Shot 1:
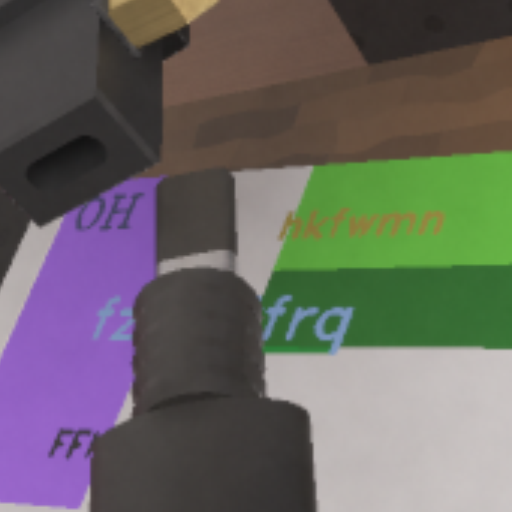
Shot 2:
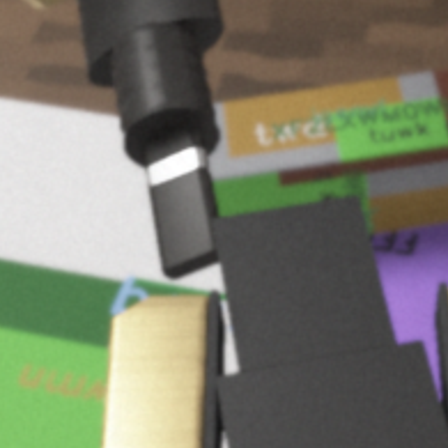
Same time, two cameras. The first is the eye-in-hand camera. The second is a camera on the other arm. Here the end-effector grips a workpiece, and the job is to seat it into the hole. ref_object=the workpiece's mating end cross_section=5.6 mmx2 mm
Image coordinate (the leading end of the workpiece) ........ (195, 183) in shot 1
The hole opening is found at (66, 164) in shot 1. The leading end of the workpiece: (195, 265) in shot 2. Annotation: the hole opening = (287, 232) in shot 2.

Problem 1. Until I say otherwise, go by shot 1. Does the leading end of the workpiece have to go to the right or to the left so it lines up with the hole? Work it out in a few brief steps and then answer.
Leading end at (195, 183), hole at (66, 164)
Gap along the axis ≈ 1.9 mm
Pushed straight in, it lands at (194, 165)
Its miss has a component of 128.5 px to the right
Scale that way ≈ 14.47 px/mm
Offset = 128.5 / 14.47 = 8.9 mm
Final answer: left

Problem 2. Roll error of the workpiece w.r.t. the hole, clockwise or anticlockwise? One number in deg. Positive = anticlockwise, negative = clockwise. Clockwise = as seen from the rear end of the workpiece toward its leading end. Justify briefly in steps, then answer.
Across its leading end, its midline runs from (156, 190) to (234, 175)
Matched to the hole, that would run from (162, 201) to (228, 164)
So it's rolled about 20° clockwise
Final answer: -20

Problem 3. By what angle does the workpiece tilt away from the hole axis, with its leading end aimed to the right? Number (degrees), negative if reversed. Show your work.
Leading end at (195, 183)
20 mm back along its center line: (199, 392)
If it were straight, that would be at (197, 397)
The difference has a component of 1.4 px to the right
At about 16.22 px/mm, that's 1.4 / 16.22 = 0.1 mm
Its rear end leans asin(0.1 / 20) = 0° that way
Final answer: 0

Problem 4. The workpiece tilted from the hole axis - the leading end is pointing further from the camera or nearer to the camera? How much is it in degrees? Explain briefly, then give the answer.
Leading end at (195, 183)
20 mm back along its center line: (199, 392)
If it were straight, that would be at (197, 397)
The difference has a component of 5.2 px nearer to the camera
At about 11.14 px/mm, that's 5.2 / 11.14 = 0.5 mm
Its rear end leans asin(0.5 / 20) = 1° that way, so its leading end points further from the camera
Final answer: 1 degree further
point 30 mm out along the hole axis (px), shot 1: (46, 501)
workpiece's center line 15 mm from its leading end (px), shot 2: (169, 124)
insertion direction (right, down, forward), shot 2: [0.21, 0.83, -0.52]
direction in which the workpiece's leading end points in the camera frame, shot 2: [0.23, 0.84, -0.50]
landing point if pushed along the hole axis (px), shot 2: (198, 284)
